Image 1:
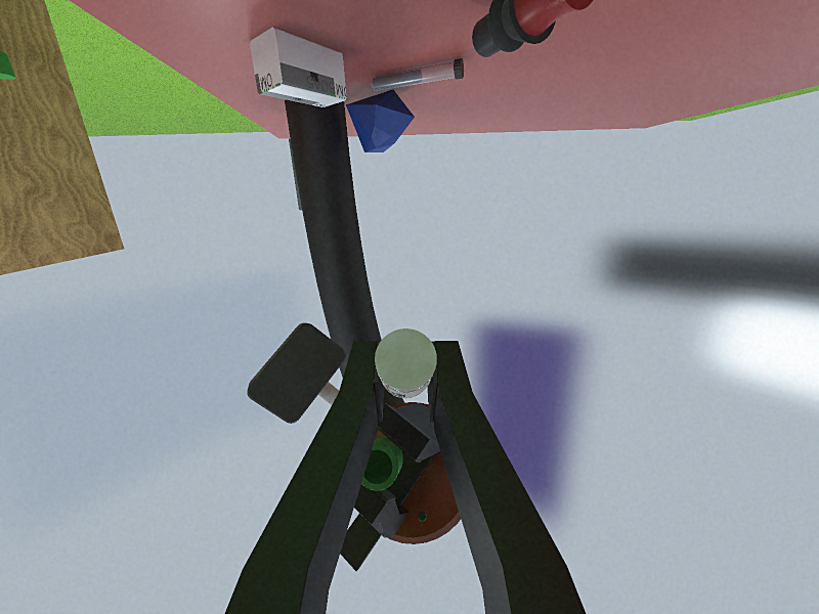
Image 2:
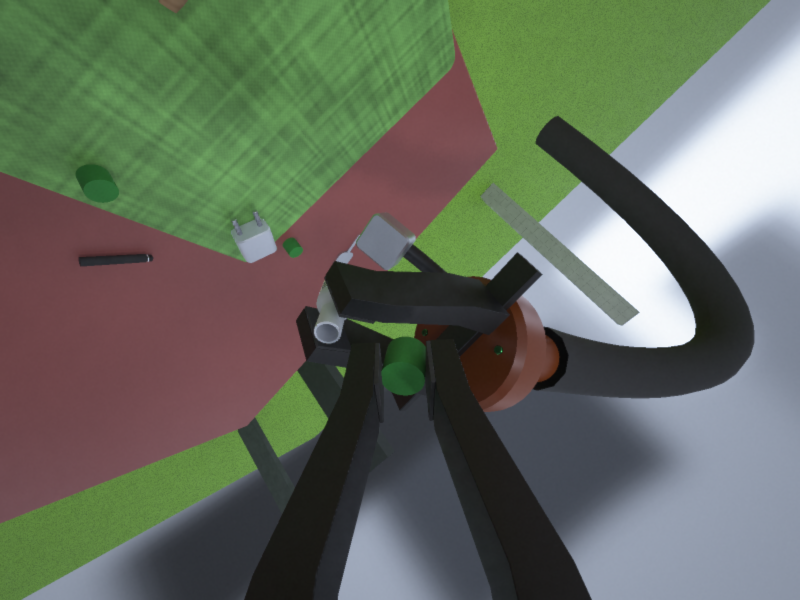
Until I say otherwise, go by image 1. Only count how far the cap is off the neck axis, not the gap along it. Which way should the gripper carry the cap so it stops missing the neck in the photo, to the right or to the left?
It should carry it to the right.
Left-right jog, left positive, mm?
-10.5 mm
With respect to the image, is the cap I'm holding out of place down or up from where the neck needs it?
down
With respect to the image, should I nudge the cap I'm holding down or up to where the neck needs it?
up
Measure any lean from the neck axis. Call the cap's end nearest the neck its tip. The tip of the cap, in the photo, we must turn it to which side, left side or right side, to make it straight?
right
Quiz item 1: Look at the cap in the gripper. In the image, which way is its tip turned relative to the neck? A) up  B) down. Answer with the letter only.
B
